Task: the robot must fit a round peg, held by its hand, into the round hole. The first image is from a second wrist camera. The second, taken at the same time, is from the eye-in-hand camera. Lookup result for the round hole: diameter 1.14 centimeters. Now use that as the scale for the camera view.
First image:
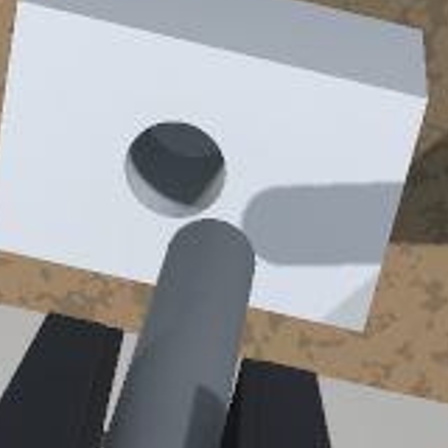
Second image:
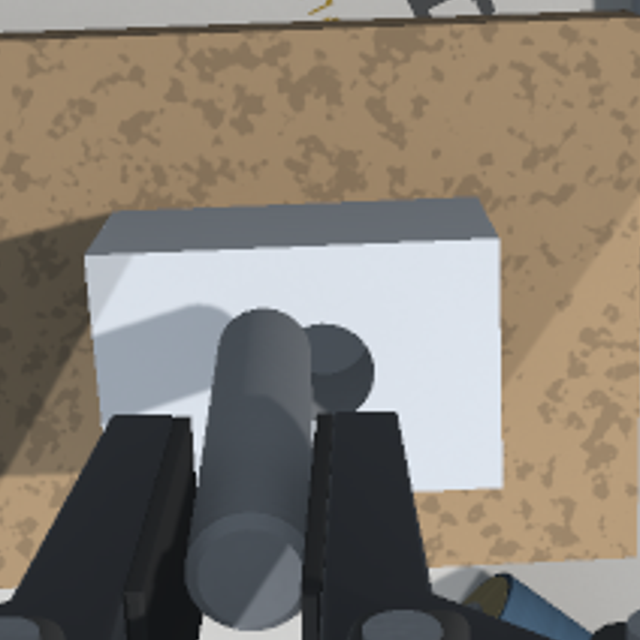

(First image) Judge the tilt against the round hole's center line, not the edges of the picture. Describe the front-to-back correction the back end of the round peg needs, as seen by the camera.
Leaning away from the camera
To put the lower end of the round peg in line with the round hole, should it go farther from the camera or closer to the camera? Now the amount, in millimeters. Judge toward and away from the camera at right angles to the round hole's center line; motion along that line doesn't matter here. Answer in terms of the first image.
Closer, 5.0 mm
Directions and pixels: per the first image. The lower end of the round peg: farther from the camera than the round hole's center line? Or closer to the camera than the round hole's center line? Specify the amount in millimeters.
Farther, 5.0 mm
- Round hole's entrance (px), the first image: x=175, y=170
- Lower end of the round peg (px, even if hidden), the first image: x=211, y=257
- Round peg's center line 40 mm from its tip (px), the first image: x=168, y=426
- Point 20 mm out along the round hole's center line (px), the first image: x=153, y=240
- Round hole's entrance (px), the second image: x=324, y=373
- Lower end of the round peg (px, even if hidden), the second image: x=264, y=350
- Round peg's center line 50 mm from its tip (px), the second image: x=253, y=537
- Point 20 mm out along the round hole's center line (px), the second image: x=324, y=426
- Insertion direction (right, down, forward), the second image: [-0.05, -0.36, 0.93]
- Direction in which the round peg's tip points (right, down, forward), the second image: [-0.07, -0.39, 0.92]
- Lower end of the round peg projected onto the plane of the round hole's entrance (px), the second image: x=267, y=329
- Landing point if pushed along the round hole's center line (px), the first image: x=218, y=225
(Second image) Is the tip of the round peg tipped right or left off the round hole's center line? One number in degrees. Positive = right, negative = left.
-0.8
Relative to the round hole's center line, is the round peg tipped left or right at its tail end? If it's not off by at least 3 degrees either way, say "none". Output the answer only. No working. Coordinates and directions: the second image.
none
